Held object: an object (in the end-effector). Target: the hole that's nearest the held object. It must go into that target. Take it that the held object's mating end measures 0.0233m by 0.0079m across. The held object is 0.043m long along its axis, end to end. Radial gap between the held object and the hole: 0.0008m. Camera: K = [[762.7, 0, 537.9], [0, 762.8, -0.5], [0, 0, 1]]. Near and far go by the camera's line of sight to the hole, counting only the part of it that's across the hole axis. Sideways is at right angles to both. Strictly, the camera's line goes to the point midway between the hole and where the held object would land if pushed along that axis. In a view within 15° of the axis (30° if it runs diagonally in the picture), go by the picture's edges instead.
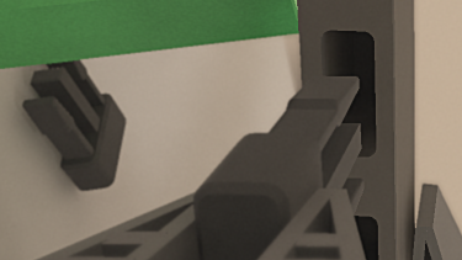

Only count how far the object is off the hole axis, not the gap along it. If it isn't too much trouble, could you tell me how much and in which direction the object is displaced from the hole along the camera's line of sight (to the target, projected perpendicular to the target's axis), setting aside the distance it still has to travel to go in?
2 mm away from the camera
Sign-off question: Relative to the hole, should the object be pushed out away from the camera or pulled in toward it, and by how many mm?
In toward the camera, 2 mm
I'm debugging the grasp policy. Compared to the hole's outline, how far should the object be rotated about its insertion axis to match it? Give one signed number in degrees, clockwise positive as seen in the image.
2°
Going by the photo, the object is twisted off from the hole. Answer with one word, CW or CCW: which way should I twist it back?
CW
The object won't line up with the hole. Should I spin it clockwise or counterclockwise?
Spin it 2° clockwise.
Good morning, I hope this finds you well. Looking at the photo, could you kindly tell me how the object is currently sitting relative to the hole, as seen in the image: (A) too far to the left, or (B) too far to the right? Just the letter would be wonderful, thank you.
B
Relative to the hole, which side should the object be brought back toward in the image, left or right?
Left
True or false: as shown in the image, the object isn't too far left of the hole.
True
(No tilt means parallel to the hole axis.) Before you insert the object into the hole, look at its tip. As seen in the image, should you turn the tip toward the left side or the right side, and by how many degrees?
The left side, 2 degrees
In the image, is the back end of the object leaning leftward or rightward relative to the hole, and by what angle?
Leftward, 2°
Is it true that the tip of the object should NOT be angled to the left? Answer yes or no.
no
